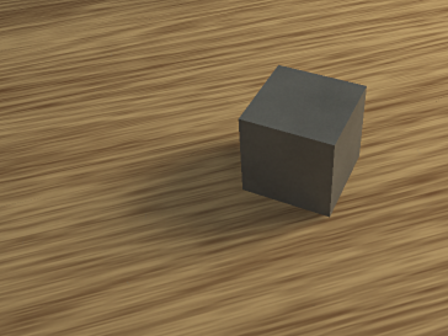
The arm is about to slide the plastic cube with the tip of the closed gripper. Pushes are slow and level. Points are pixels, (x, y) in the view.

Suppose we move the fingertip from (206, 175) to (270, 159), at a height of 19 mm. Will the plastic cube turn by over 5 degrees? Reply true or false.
false
